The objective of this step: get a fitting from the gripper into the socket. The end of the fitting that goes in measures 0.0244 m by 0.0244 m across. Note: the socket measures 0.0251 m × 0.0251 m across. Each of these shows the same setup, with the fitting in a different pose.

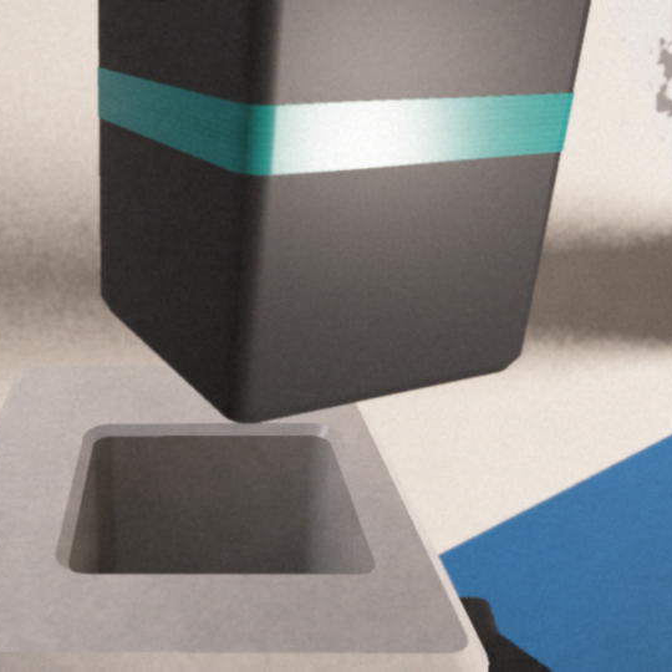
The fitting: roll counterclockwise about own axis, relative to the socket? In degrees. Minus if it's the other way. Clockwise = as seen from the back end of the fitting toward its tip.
+25
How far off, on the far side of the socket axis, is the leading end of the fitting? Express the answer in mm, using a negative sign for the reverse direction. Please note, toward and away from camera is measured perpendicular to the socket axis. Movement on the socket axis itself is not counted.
-6.2
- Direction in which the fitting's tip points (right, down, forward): [-0.02, 0.92, 0.38]
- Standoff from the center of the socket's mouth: 17.4 mm

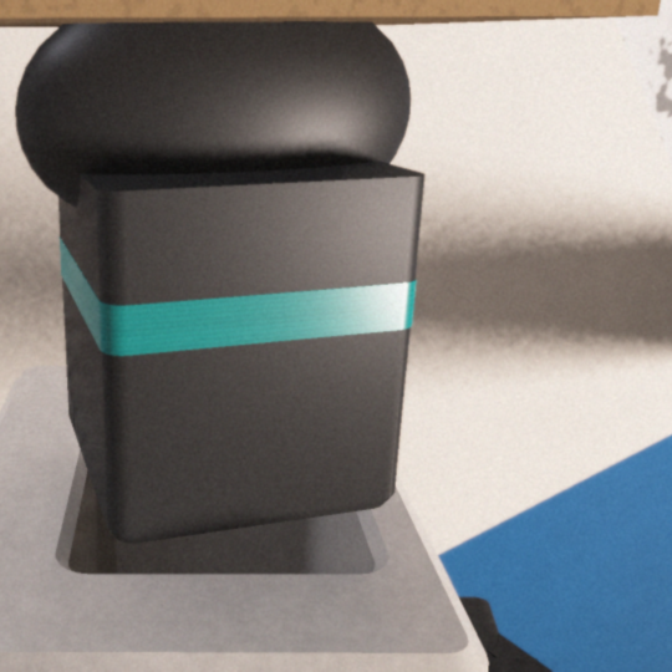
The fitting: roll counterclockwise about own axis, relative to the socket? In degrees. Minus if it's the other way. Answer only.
+15
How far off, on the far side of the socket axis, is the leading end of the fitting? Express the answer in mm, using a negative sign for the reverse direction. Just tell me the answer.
+0.2
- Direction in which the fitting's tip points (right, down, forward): [0.01, 0.94, 0.33]
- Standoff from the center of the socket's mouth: 2.7 mm

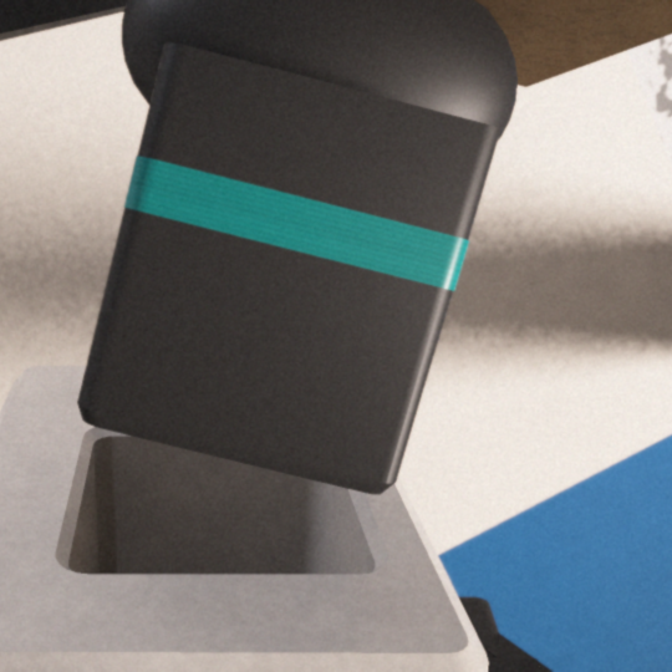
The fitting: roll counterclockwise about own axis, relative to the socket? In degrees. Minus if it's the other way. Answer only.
0
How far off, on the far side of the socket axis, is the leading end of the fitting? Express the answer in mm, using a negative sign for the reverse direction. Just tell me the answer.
-3.3
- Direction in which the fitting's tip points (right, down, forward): [-0.24, 0.96, 0.13]
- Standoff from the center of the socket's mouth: 8.1 mm

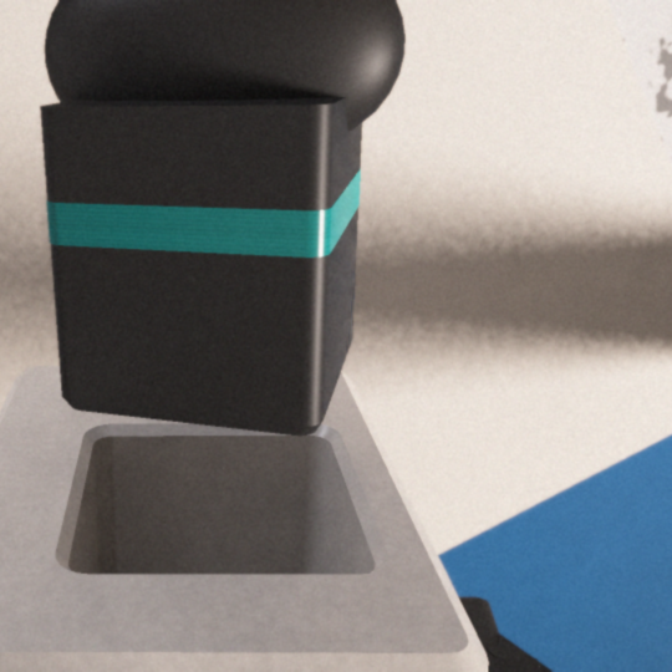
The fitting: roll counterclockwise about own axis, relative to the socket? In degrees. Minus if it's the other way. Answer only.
-17
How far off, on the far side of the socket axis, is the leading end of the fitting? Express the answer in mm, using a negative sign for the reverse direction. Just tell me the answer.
+9.6
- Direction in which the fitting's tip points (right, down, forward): [0.03, 0.94, 0.33]
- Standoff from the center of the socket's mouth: 7.2 mm

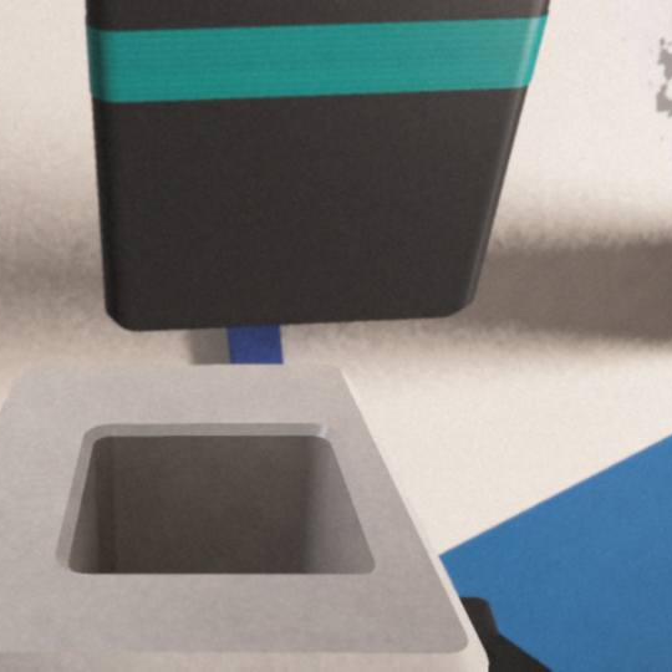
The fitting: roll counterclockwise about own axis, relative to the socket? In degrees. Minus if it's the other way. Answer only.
+4
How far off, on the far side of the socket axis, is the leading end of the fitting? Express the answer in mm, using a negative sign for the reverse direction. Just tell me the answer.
-5.9
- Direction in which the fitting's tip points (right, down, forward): [0.01, 0.80, 0.61]
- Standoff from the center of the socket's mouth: 25.3 mm

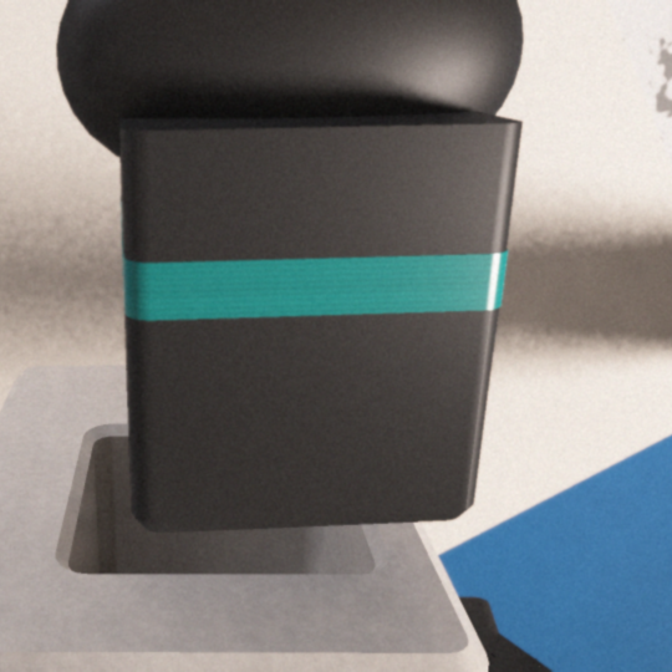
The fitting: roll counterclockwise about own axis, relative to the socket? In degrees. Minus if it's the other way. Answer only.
+4
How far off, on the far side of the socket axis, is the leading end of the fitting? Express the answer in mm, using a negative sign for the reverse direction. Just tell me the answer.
-6.4
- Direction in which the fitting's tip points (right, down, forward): [0.01, 0.94, 0.34]
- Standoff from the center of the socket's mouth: 7.3 mm

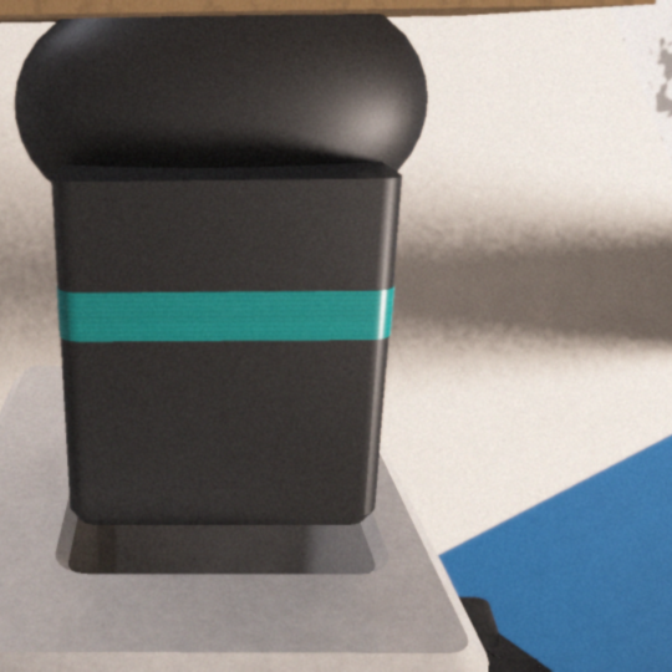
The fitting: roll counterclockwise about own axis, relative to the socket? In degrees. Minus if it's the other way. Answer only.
0
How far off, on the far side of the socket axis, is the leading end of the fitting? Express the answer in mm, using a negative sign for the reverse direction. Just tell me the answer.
0.0
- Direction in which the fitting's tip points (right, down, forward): [0.01, 0.94, 0.34]
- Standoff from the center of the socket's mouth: 3.2 mm

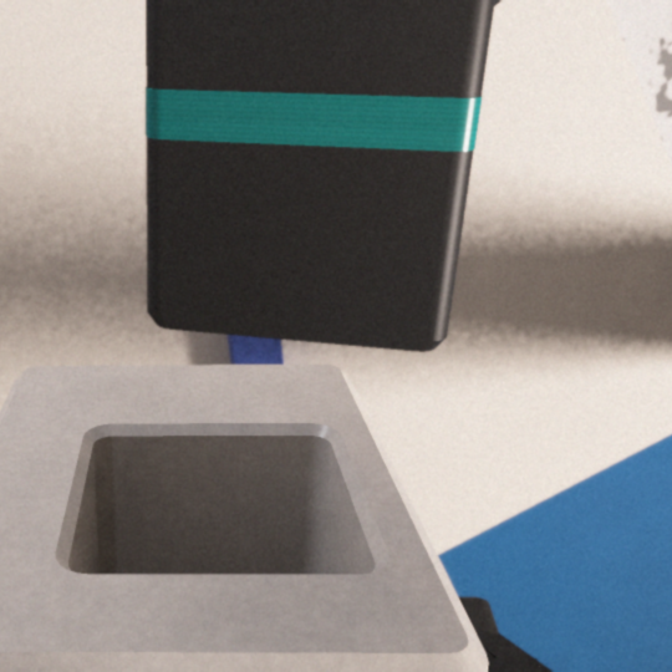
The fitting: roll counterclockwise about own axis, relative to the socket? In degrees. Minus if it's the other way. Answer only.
-12
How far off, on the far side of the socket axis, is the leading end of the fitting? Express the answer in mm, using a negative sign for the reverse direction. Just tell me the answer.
+7.2
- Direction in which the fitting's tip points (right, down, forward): [0.00, 0.92, 0.38]
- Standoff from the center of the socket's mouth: 16.8 mm
